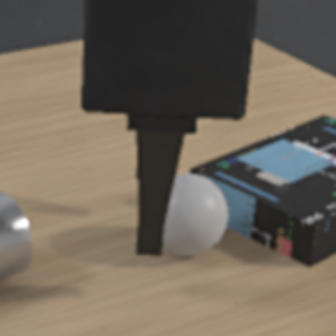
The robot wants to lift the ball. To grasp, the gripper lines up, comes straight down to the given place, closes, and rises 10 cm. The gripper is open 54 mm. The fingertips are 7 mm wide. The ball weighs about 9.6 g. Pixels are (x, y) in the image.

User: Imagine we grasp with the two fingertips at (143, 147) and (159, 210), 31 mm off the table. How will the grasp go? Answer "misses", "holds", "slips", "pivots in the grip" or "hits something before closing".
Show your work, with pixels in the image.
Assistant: Way in: clear.
Between the pads: nothing. They close 5 mm short of it.
Answer: misses
